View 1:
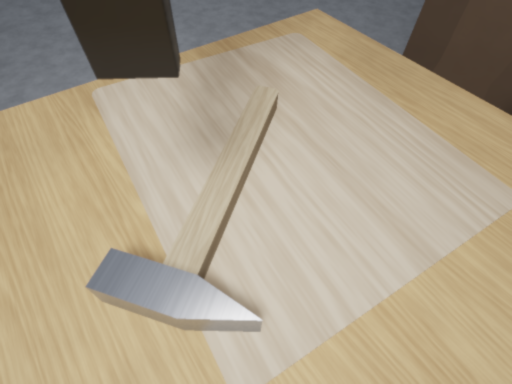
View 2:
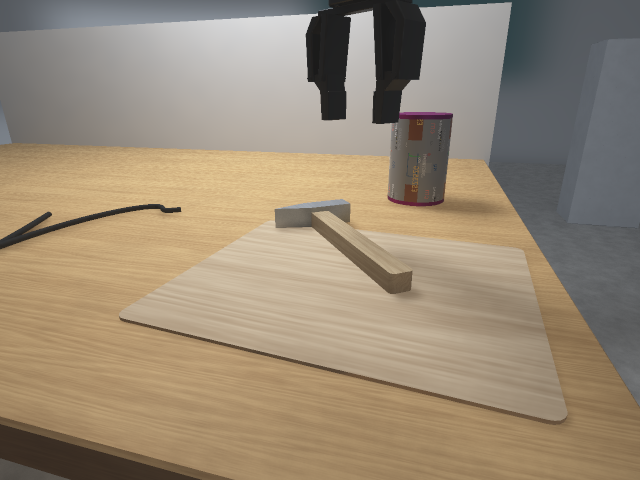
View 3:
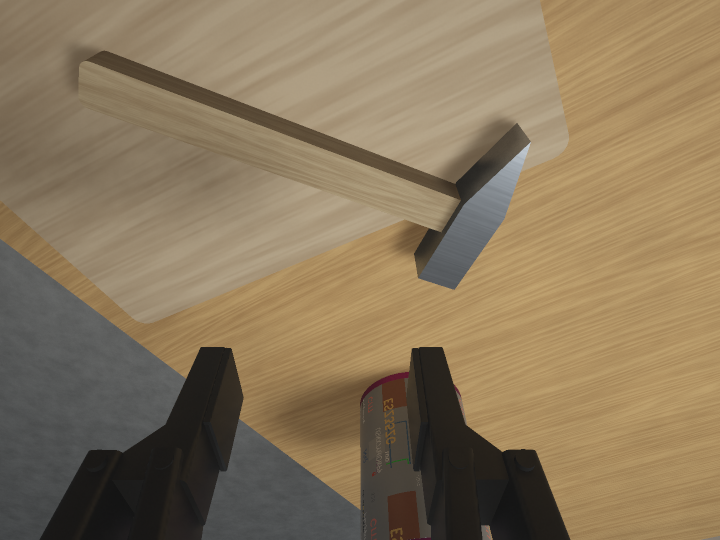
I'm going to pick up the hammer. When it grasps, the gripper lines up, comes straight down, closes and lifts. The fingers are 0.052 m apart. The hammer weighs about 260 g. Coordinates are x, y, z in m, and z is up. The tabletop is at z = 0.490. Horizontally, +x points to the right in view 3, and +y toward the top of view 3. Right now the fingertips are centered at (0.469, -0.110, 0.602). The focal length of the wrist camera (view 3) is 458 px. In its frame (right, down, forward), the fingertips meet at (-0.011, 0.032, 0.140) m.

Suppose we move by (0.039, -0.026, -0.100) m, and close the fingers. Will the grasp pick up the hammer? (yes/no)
no

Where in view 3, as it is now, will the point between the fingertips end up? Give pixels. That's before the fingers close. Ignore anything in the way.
(413, 249)

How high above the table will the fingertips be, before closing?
0.012 m
